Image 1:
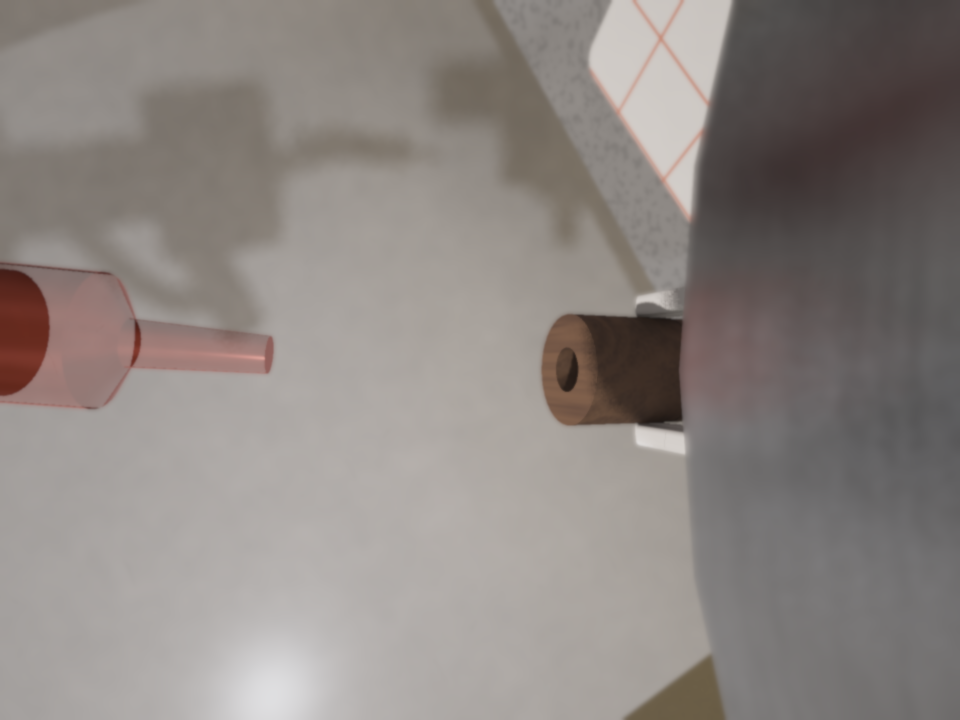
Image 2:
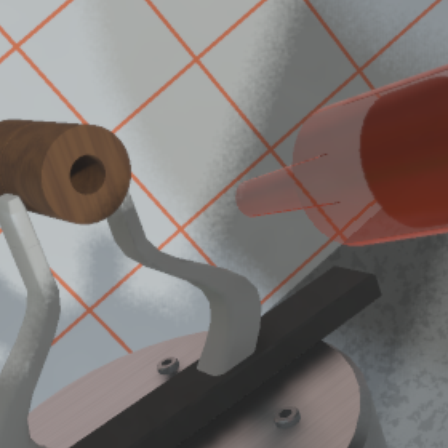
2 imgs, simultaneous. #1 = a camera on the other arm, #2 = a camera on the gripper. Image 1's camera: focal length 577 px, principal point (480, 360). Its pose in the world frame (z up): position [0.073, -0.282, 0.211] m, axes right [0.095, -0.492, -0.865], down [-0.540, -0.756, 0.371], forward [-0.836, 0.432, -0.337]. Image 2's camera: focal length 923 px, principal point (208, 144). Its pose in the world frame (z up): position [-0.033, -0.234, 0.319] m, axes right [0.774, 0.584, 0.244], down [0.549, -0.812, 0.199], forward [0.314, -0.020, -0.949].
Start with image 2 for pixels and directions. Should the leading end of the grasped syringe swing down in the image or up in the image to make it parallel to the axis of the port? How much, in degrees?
up, 14°

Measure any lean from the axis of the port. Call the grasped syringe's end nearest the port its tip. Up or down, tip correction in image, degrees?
Up 14°

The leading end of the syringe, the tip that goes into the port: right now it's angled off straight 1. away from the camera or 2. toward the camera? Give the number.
1

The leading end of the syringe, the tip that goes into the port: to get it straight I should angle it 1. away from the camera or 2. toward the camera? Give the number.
2

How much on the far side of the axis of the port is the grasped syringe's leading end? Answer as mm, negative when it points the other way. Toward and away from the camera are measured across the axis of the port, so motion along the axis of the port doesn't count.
2

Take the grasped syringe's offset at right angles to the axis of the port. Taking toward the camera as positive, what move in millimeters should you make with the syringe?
2 mm

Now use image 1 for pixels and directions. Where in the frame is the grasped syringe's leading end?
(269, 354)

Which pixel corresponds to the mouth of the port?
(566, 369)

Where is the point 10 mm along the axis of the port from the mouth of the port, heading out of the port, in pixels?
(504, 369)

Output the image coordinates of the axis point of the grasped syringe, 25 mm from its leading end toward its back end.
(44, 335)

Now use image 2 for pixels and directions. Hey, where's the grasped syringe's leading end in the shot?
(250, 198)

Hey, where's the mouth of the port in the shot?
(87, 174)

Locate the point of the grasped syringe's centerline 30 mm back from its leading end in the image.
(422, 155)

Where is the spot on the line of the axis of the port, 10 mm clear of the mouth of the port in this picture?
(118, 179)

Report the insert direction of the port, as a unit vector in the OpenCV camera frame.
[-0.58, -0.05, 0.82]

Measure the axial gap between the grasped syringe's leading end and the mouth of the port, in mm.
41 mm

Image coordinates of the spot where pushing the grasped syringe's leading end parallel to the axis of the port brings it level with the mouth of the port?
(97, 173)

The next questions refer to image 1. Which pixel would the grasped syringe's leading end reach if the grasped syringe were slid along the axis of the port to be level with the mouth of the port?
(568, 358)

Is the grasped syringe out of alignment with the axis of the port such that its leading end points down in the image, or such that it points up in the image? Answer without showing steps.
down

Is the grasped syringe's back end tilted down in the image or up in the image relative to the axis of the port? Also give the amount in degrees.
up, 4°
